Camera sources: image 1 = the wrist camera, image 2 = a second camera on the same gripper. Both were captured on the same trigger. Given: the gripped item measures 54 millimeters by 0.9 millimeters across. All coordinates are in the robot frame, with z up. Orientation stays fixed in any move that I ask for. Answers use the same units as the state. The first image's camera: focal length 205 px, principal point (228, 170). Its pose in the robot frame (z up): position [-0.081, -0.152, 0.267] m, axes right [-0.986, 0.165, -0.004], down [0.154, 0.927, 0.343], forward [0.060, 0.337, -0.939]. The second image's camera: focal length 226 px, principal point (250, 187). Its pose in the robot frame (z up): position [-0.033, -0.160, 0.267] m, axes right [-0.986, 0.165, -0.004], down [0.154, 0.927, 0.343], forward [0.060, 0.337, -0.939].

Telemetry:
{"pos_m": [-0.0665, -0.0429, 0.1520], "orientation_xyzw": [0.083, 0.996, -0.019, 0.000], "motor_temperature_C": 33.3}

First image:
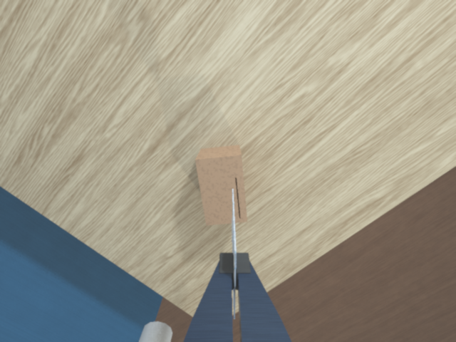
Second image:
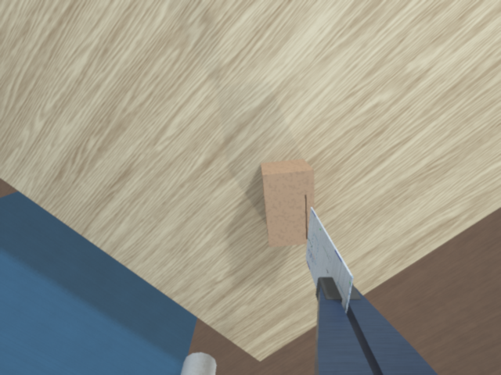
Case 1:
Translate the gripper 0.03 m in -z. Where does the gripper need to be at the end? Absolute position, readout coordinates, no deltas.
[-0.0665, -0.0429, 0.1220]
